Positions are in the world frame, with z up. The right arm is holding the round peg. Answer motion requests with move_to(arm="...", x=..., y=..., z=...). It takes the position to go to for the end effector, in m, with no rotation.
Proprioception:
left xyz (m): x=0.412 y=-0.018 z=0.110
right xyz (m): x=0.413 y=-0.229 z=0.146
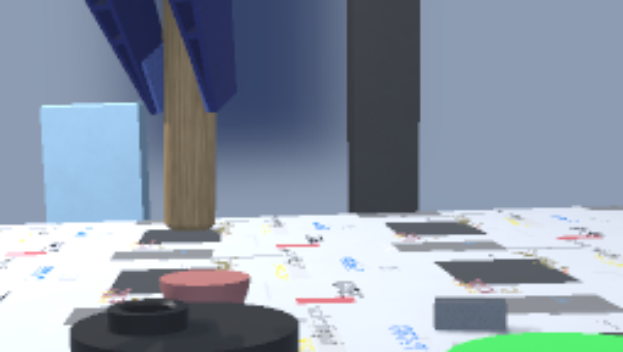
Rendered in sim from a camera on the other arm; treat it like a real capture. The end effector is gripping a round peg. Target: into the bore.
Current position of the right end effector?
x=0.413 y=-0.229 z=0.146
